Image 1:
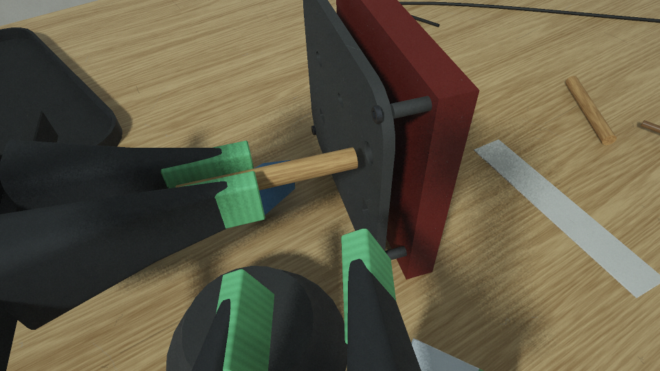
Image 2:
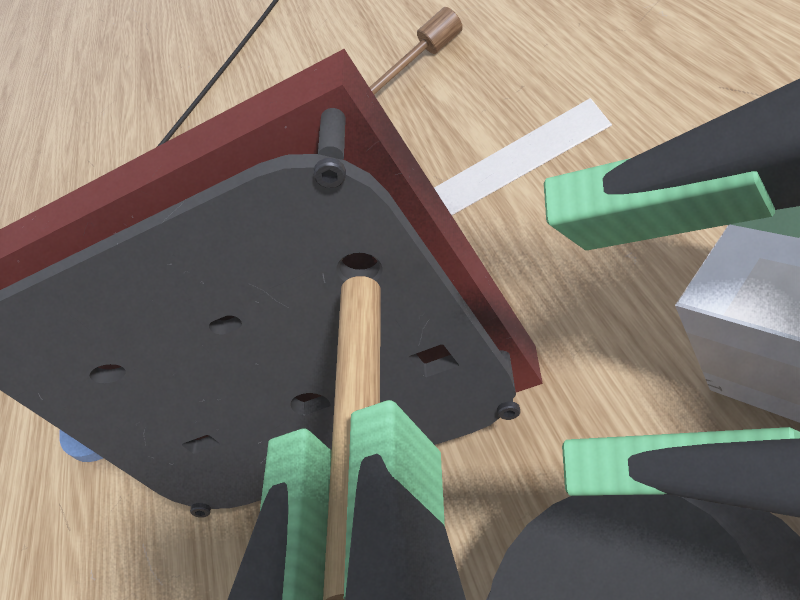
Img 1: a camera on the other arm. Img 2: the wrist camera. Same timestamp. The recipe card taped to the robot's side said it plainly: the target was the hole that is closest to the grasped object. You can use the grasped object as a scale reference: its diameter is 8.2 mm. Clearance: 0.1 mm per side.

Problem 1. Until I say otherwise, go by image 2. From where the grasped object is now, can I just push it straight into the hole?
Not yet. Move the grasped object 0.0006 m closer to the camera. Then slide it straight in.
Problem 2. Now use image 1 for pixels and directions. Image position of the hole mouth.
(368, 153)
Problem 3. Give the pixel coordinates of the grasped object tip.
(354, 157)
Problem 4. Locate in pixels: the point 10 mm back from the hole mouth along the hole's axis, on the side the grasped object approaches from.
(343, 159)
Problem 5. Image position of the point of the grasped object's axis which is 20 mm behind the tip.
(303, 169)
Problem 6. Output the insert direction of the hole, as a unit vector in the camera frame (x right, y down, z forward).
[0.96, -0.23, 0.17]
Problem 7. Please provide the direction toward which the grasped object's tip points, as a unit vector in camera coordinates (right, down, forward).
[0.96, -0.22, 0.16]
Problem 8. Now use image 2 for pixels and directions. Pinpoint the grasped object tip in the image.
(360, 290)
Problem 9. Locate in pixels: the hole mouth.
(359, 269)
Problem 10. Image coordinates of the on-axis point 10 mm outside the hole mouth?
(358, 303)
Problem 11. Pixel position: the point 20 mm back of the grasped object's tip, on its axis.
(358, 366)
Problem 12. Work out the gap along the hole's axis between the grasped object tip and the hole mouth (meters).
0.0056
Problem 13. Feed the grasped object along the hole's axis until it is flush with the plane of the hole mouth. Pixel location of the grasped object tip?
(361, 271)
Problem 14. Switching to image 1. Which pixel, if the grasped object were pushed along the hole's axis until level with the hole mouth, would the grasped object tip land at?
(368, 154)
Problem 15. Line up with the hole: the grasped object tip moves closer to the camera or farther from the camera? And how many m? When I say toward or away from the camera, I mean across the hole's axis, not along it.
0.0005 m closer
